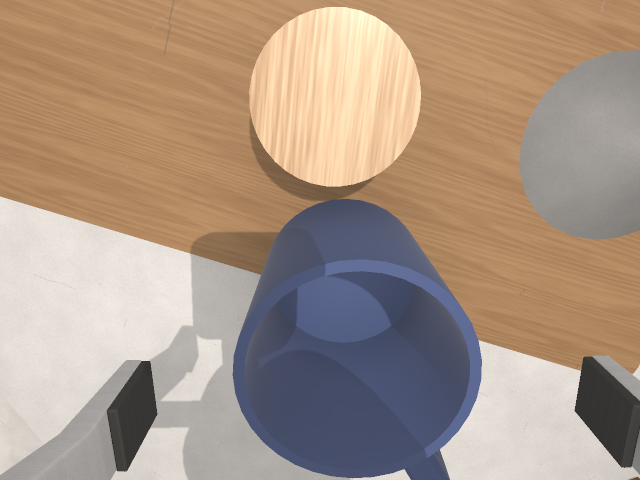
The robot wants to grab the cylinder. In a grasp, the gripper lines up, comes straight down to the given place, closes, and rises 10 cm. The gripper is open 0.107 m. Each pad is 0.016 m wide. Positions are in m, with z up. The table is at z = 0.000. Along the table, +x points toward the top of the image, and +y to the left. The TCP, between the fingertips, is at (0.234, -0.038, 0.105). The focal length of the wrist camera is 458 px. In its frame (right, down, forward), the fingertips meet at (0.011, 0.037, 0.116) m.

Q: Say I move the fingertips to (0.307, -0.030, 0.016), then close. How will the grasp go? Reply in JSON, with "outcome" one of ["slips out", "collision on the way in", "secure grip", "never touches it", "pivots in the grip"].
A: {"outcome": "secure grip"}

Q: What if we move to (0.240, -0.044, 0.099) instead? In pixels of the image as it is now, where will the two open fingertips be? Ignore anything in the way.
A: (184, 357) and (592, 353)
